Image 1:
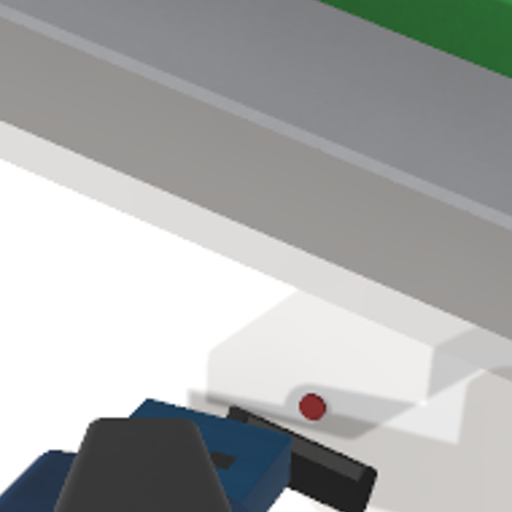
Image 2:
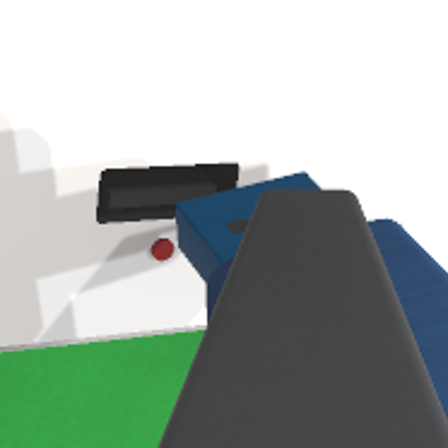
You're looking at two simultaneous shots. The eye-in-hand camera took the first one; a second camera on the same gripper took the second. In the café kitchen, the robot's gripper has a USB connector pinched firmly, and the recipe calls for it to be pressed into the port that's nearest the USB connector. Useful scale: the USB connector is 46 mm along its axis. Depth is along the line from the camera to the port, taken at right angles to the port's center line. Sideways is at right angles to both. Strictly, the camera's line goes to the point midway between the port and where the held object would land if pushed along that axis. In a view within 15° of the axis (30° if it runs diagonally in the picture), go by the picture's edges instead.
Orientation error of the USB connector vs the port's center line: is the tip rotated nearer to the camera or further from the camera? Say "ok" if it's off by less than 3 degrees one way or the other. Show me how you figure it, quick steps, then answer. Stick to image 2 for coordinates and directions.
Tip at (241, 208)
10 mm back along its center line: (293, 269)
If it were straight, that would be at (293, 269)
The difference has a component of 0.0 px nearer to the camera
At about 9.44 px/mm, that's 0.0 / 9.44 = 0.0 mm
Its rear end leans asin(0.0 / 10) = 0° that way
Final answer: ok
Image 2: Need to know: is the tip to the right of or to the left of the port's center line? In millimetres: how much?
Right, 3.9 mm
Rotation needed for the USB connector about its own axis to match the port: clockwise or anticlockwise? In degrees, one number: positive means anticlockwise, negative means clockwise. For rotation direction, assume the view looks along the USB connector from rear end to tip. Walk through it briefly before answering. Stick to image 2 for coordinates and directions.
Across its tip, its midline runs from (175, 225) to (305, 192)
Matched to the port, that would run from (175, 213) to (304, 204)
So it's rolled about 11° anticlockwise
Final answer: -11
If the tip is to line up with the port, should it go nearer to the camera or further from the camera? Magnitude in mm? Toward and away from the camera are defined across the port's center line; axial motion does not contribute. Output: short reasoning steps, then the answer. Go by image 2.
Image 2: tip at (241, 208), port at (168, 192)
Image 1: tip at (218, 440), port at (296, 462)
Let g be the gap along the axis, d the offset away from image 2's camera, and s the offset to the right in image 2
s ≈ 3.9 mm
In image 2 it looks 4.8 mm out along the axis: 0.59 g + 0.8 d - 0.02 s = 4.8
In image 1 it looks 2.3 mm out along the axis: 0.61 g - 0.41 d + 0.68 s = 2.3
Solving: g = 2.4 mm, d = 4.4 mm
Final answer: Nearer, 4.4 mm
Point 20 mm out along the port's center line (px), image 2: (271, 321)
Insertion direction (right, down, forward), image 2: [-0.46, -0.61, 0.64]
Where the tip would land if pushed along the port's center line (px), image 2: (230, 195)
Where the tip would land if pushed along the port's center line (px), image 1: (230, 425)
